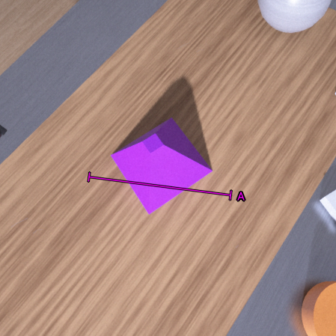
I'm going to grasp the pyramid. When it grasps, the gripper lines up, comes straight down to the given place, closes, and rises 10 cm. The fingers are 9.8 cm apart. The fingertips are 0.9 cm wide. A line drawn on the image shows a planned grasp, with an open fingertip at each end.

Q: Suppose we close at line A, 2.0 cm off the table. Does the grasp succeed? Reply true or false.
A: false
